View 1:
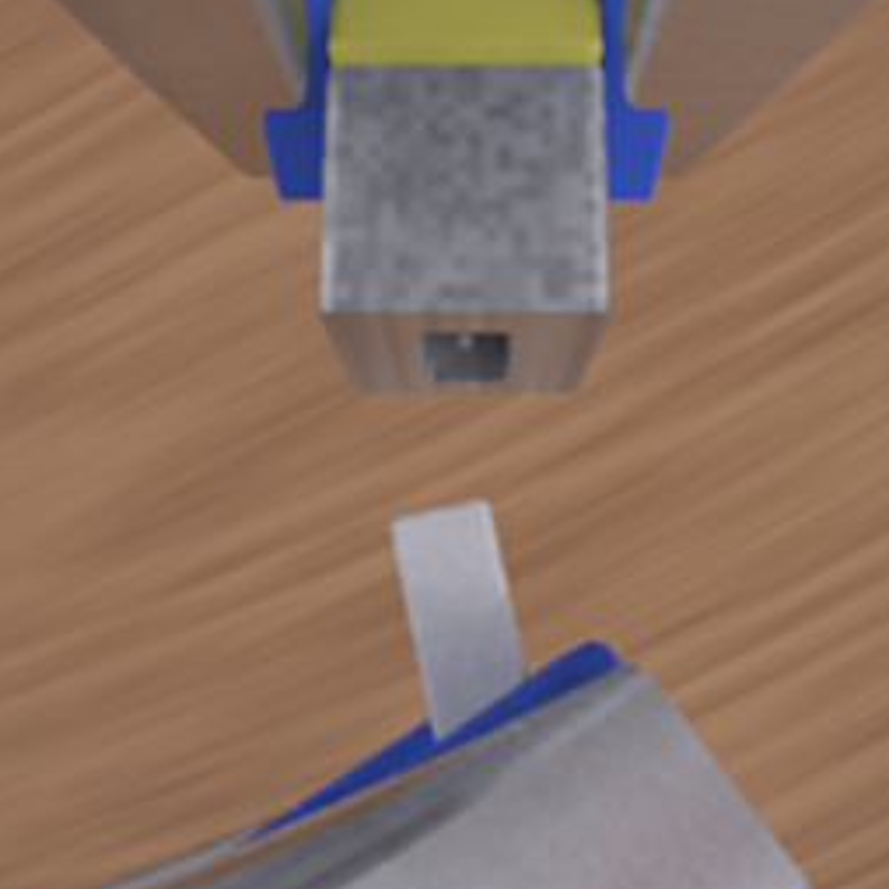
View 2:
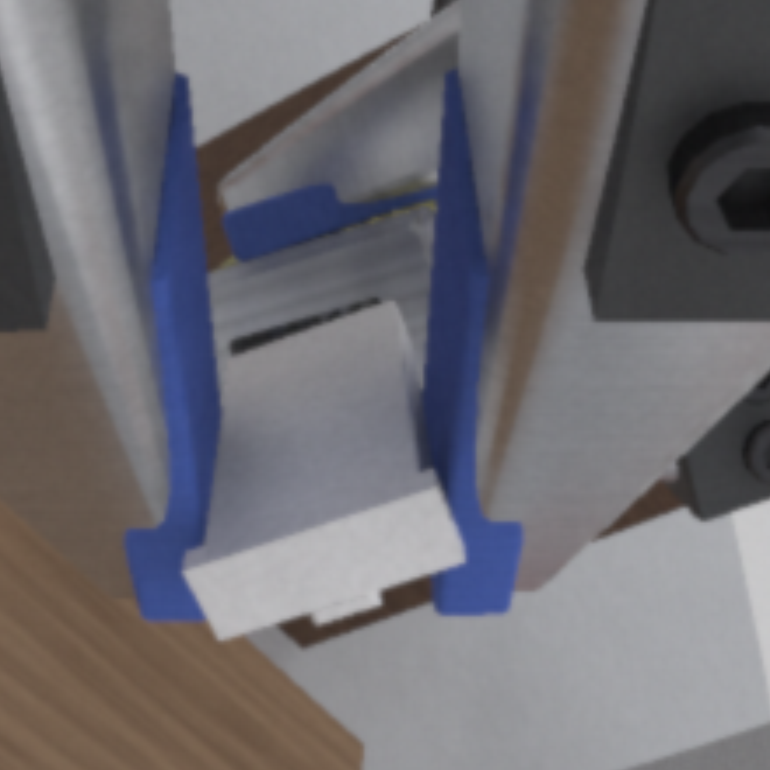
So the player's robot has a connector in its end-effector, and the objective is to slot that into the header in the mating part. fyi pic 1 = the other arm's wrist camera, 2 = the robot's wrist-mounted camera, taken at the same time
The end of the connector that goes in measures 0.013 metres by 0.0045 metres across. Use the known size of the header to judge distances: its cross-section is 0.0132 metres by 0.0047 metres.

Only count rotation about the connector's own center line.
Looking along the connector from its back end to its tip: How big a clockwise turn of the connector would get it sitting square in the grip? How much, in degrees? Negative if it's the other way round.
20
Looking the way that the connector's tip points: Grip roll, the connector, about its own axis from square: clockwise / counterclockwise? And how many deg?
20 deg counterclockwise
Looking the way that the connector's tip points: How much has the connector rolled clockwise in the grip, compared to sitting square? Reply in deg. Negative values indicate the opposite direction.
-20
